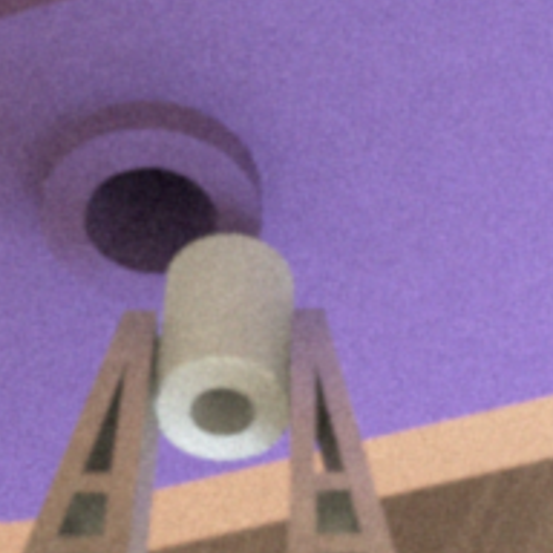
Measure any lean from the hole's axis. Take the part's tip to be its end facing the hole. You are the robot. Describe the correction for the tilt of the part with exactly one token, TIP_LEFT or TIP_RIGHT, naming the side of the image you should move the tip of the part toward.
TIP_LEFT
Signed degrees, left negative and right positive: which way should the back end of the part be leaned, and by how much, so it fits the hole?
+2°
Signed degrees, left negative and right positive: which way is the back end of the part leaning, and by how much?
-2°
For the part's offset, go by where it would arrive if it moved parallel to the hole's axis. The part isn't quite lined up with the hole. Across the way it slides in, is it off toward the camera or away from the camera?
away
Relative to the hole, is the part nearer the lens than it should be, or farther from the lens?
Farther
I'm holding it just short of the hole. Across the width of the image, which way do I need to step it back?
To the left.
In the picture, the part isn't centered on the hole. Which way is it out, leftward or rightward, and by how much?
Rightward, 8.3 mm
